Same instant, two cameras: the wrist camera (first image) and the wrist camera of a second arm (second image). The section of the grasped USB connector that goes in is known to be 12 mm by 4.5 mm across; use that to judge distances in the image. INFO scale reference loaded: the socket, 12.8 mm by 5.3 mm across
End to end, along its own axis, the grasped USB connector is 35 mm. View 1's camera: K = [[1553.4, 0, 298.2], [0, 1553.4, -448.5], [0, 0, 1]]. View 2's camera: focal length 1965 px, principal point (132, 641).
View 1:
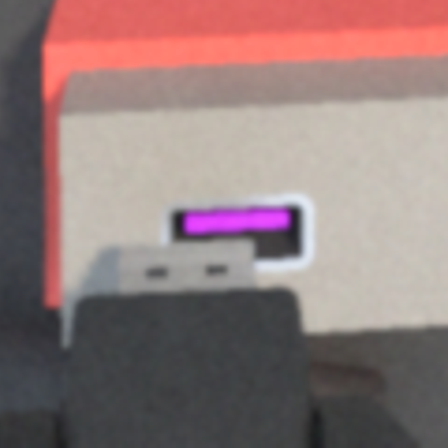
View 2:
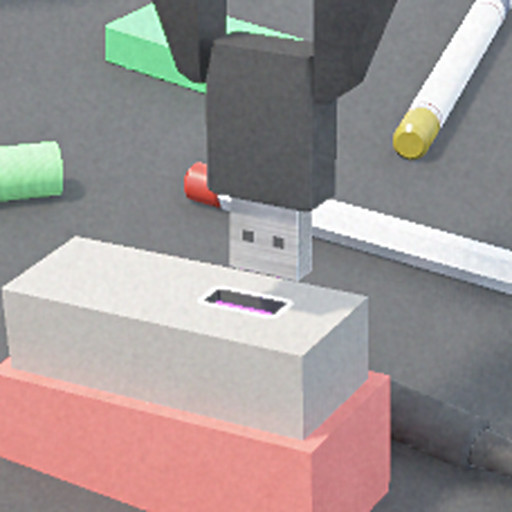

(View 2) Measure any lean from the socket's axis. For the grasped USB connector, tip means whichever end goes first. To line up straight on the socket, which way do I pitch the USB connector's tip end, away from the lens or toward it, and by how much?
Away from the lens, 2.1°
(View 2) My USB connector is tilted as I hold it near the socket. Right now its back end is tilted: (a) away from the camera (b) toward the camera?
a
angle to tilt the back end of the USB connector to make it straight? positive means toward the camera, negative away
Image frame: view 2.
+2.1°
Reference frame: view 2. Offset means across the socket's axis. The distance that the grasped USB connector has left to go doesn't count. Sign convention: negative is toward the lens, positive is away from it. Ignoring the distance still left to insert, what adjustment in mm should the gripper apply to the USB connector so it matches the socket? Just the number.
3
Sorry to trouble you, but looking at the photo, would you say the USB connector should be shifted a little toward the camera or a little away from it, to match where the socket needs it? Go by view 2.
away
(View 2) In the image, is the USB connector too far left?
No
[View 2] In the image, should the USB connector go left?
Yes
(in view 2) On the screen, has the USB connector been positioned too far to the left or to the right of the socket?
It has been positioned too far to the right.
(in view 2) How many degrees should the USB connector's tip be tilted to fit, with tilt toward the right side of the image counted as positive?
1.8°
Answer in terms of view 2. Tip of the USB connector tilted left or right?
Left
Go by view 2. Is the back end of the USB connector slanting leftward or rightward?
It slants rightward.
